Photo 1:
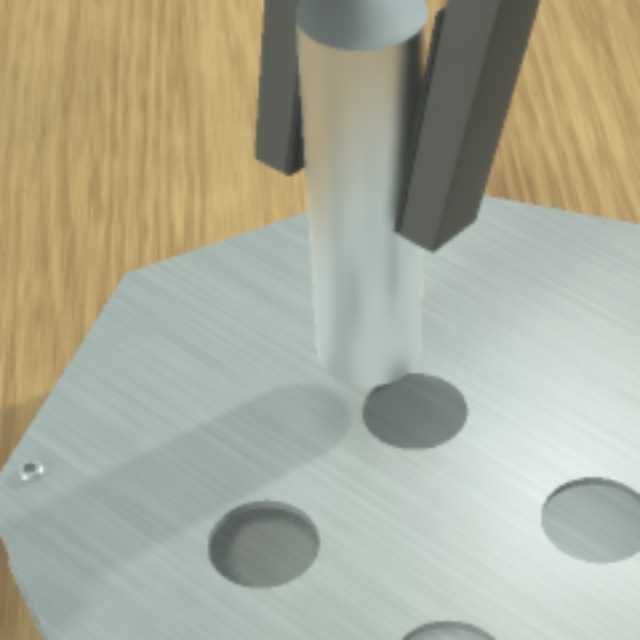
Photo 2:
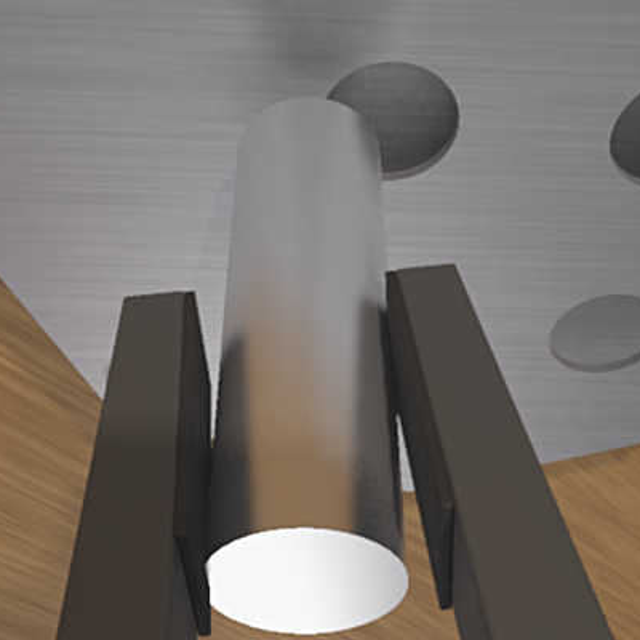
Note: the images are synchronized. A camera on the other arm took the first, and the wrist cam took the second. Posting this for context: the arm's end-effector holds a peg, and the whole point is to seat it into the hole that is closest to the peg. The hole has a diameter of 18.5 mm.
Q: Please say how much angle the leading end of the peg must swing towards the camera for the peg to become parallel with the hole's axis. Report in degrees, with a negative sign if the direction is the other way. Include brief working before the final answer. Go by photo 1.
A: If it were straight, the peg would be seen about 47° from end-on
It's seen about 47° from end-on
Its tail end leans 47 - 47 = 0°
Answer: 0
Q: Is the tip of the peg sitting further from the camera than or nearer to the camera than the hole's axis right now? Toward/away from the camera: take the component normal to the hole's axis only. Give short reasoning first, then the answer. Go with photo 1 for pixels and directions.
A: Photo 1: leading end at [368, 349], hole at [414, 410]
Photo 2: leading end at [308, 159], hole at [389, 124]
Let g be the gap along the axis, d the offset away from photo 1's camera, and s the offset to the right in photo 1
s ≈ -8.0 mm
In photo 1 it looks 10.4 mm out along the axis: 0.71 g + 0.71 d + 0.02 s = 10.4
In photo 2 it looks 3.3 mm out along the axis: 0.57 g - 0.7 d - 0.43 s = 3.3
Solving: g = 8.1 mm, d = 6.8 mm
Answer: further
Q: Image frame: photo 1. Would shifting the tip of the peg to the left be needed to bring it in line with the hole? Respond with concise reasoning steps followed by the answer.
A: Leading end at [368, 349], hole at [414, 410]
Gap along the axis ≈ 8.1 mm
Pushed straight in, it lands at [369, 383]
Its miss has a component of 45.3 px to the left
Scale that way ≈ 5.66 px/mm
Offset = 45.3 / 5.66 = 8.0 mm
Answer: no
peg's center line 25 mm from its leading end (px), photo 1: [366, 229]
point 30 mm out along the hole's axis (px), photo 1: [417, 272]
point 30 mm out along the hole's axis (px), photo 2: [401, 282]
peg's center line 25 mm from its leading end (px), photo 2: [307, 298]
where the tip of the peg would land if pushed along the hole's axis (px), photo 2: [309, 121]
